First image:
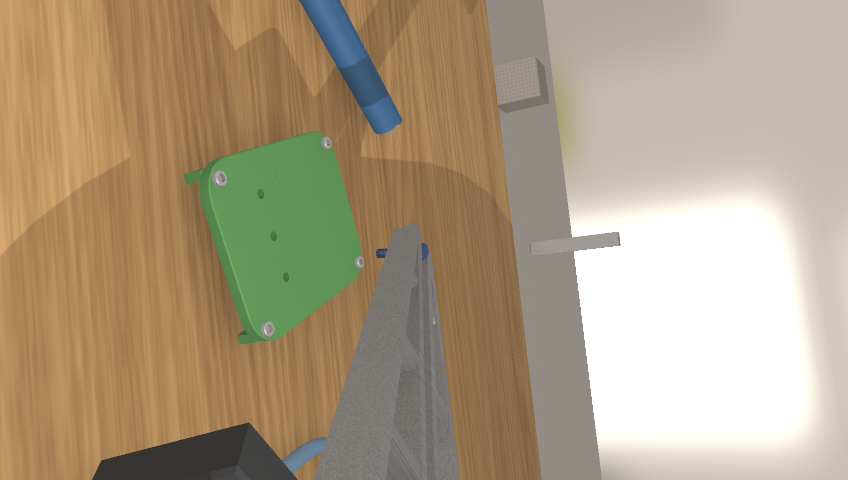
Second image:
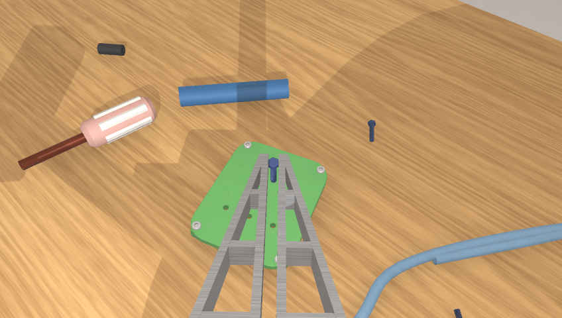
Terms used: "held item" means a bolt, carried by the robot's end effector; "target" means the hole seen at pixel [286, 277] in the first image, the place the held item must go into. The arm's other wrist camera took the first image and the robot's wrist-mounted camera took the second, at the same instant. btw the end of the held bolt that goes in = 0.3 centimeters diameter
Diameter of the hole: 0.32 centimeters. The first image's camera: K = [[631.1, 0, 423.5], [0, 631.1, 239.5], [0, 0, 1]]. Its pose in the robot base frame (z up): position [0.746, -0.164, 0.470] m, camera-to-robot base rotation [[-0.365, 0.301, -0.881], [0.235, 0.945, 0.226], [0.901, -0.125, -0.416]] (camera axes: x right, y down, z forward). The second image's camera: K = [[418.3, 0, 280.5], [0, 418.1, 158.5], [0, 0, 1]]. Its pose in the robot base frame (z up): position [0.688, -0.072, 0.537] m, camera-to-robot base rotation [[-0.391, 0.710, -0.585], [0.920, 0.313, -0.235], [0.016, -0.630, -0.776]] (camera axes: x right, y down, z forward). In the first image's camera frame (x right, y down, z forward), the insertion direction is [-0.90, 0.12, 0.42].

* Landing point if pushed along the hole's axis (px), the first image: (293, 264)
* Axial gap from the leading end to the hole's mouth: 32 mm
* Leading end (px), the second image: (273, 180)
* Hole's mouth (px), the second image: (272, 225)
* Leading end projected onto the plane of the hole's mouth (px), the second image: (273, 215)
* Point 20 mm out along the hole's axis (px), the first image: (337, 270)
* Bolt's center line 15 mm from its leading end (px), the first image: (419, 251)
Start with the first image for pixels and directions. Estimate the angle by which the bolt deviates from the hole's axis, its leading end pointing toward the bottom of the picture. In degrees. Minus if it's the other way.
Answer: -4.0
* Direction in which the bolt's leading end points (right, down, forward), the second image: [-0.01, 0.53, 0.85]
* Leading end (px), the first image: (378, 253)
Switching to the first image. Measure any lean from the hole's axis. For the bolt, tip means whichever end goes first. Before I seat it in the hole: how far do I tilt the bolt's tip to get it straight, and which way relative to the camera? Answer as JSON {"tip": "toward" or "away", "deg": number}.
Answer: {"tip": "toward", "deg": 5.7}
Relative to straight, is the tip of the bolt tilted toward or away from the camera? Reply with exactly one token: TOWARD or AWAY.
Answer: AWAY
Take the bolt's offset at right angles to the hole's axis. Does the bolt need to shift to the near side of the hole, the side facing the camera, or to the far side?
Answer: near
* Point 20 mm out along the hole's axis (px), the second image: (273, 205)
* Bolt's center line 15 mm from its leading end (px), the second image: (273, 164)
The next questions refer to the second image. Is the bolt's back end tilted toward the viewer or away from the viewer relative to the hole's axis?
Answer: Toward
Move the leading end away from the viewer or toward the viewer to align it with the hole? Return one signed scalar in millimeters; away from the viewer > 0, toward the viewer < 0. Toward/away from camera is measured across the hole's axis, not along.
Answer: -6
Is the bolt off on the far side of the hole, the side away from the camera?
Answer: Yes
